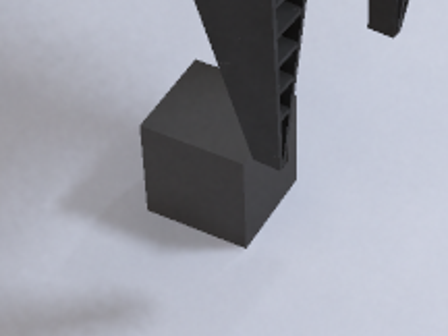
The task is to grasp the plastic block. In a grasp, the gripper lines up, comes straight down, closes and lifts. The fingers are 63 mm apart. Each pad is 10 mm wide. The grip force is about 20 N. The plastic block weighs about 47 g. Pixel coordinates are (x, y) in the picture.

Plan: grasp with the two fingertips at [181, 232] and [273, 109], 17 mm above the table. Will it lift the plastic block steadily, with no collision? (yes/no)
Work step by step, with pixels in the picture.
Way in: clear.
The fingers overlap it by 22 mm from their tips.
Width at the pads: 35 mm
Once gripped, the pads press on it head-on.
Weight: about 47 g
Center of mass: [220, 153], 4 mm horizontally from the middle of where it's gripped
The pads can hold that.
Answer: yes
